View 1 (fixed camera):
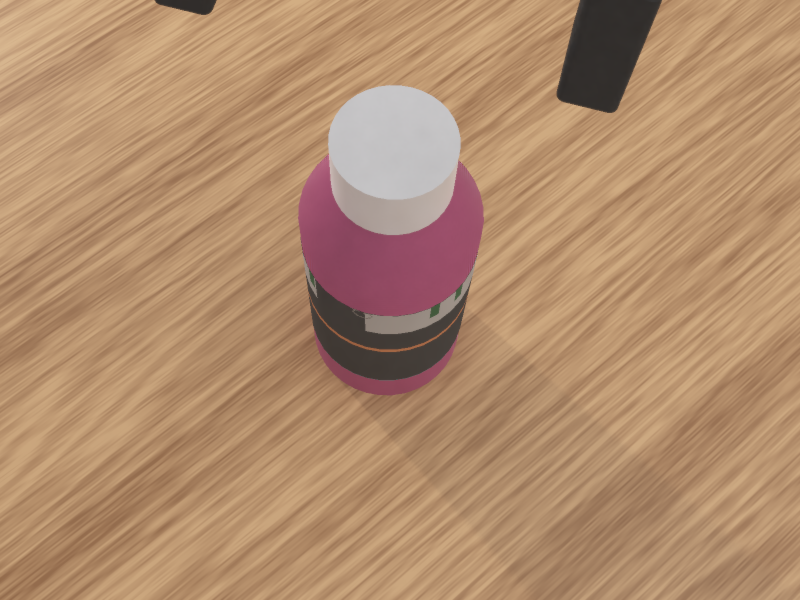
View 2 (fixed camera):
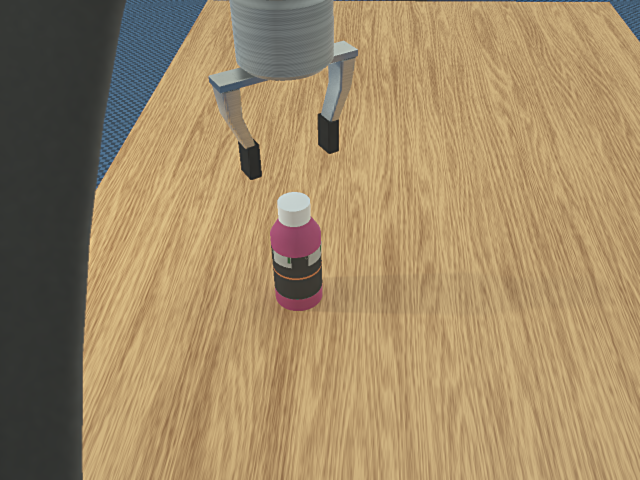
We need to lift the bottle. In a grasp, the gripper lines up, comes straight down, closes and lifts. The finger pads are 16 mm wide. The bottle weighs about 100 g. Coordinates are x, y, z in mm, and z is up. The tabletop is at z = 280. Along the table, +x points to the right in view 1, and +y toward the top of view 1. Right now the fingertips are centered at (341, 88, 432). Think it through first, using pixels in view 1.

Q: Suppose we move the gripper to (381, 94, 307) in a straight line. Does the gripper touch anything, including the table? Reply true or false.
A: Path of the gripper's tip: (394, 15) to (519, 280)
Height above the table: 152 mm to 27 mm
After 61 mm, a finger hits the bottle at (333, 163).
Answer: true
